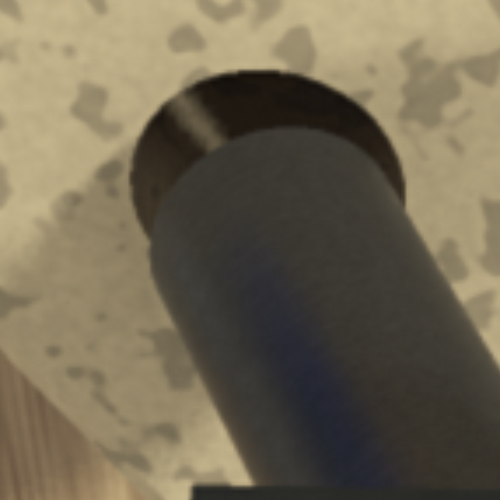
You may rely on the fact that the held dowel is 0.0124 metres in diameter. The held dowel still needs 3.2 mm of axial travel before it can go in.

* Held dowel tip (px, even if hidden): (270, 233)
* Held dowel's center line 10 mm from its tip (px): (333, 346)

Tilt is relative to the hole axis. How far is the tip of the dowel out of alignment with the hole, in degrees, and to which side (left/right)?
19.9 degrees, left

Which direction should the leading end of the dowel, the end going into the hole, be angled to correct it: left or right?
right
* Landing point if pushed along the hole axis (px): (274, 197)

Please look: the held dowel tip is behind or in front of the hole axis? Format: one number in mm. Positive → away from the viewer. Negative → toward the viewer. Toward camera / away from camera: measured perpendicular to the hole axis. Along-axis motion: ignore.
0.4
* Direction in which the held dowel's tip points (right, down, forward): [-0.40, -0.64, 0.66]
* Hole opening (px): (268, 190)
